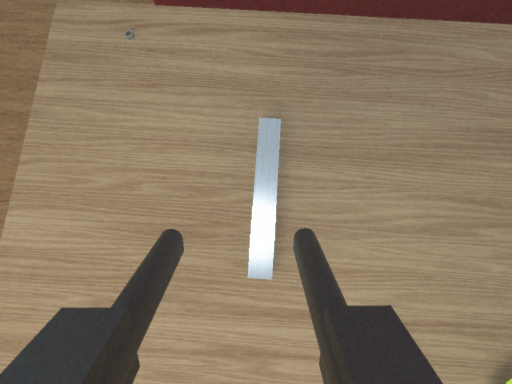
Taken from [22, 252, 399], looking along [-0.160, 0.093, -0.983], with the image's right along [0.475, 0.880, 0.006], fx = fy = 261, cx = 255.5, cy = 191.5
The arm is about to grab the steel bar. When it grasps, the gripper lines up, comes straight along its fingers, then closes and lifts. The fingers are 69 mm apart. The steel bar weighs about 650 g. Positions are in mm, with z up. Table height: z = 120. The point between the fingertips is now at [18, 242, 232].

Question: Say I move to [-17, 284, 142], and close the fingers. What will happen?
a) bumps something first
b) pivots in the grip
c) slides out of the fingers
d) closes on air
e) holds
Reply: e

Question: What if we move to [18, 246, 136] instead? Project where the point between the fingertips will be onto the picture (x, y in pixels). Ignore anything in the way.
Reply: [247, 240]

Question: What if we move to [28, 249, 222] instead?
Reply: [255, 250]
